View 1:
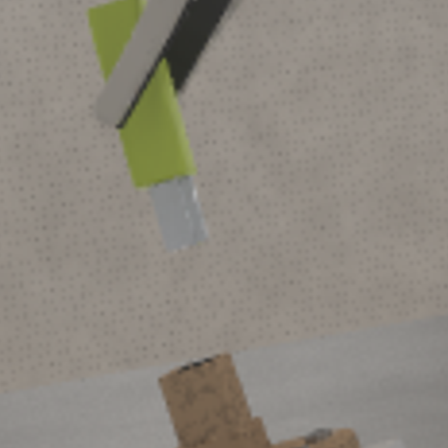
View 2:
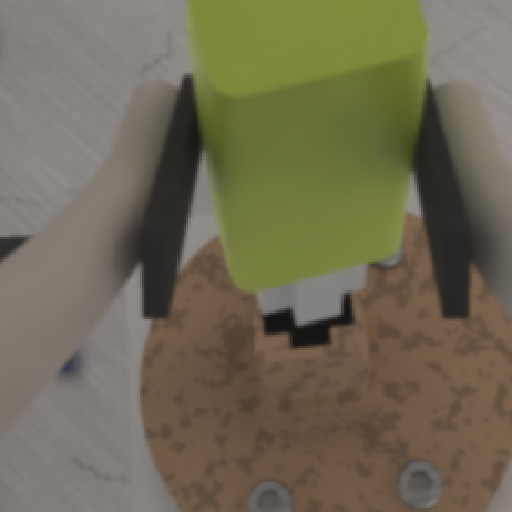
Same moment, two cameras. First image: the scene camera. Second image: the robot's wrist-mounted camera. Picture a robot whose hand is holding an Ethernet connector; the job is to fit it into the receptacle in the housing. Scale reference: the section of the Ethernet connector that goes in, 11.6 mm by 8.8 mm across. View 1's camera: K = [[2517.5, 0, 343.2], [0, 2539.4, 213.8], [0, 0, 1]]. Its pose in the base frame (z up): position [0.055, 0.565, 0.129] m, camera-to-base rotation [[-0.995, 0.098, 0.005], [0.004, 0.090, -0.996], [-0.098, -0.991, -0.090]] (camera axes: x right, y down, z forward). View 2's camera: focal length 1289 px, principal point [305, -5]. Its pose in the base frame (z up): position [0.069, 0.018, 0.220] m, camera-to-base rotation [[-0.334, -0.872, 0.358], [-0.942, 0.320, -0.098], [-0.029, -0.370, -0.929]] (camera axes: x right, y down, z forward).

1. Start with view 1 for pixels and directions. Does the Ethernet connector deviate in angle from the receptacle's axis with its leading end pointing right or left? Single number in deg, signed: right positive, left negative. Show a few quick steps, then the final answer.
Leading end at [184, 247]
50 mm back along its center line: [123, 27]
If it were straight, that would be at [112, 29]
The difference has a component of 11.1 px right
At about 4.56 px/mm, that's 11.1 / 4.56 = 2.4 mm
Its tail end leans asin(2.4 / 50) = 3° that way, so its leading end points left
So: -3

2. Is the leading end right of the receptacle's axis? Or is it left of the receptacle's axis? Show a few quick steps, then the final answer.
Leading end at [184, 247], receptacle at [194, 365]
Gap along the axis ≈ 25.2 mm
Pushed straight in, it lands at [221, 356]
Its miss has a component of 28.3 px right
Scale that way ≈ 4.54 px/mm
Offset = 28.3 / 4.54 = 6.2 mm
So: right

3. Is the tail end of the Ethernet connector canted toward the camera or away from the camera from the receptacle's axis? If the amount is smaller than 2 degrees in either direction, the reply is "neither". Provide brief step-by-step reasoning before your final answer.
If it were straight, the Ethernet connector would be seen about 88° from end-on
It's seen about 91° from end-on
Its tail end leans 91 - 88 = 3° away from the camera, so its leading end points toward the camera
So: away

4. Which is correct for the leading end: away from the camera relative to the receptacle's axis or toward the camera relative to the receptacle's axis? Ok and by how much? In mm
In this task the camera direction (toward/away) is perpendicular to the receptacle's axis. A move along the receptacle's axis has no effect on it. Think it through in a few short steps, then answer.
View 1: leading end at [184, 247], receptacle at [194, 365]
View 2: leading end at [305, 274], receptacle at [306, 304]
Let g be the gap along the axis, d the offset away from view 1's camera, and s the offset to the right in view 1
s ≈ 6.2 mm
In view 1 it looks 25.0 mm out along the axis: 1.0 g + 0.07 d = 25.0
In view 2 it looks 0.4 mm across the axis (right is positive): 0.96 d + 0.28 s = 0.4
Solving: g = 25.1 mm, d = -1.4 mm
So: toward, 1.4 mm

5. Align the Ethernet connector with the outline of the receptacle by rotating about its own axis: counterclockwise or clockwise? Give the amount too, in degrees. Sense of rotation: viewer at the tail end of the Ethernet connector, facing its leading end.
clockwise, 9 degrees

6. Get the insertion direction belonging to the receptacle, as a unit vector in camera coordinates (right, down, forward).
[0.32, 0.95, 0.04]

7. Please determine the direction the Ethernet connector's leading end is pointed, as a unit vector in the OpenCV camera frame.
[0.27, 0.96, 0.00]

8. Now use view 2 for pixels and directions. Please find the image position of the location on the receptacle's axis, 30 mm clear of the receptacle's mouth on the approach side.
[291, 204]

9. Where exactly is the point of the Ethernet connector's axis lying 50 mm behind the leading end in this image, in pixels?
[305, 44]

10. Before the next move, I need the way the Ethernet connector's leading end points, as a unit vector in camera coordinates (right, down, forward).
[0.00, 0.55, 0.84]

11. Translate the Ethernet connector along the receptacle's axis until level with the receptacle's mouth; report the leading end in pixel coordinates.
[316, 351]
